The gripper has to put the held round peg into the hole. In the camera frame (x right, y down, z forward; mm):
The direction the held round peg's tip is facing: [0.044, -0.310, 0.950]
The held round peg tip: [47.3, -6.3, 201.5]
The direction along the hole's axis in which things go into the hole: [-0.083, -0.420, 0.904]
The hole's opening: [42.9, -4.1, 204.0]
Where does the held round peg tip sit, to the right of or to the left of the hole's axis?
right
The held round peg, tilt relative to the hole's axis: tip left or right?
right
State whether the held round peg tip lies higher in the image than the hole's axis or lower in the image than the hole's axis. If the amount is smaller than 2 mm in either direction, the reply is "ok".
higher
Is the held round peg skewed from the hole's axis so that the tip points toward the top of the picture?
no
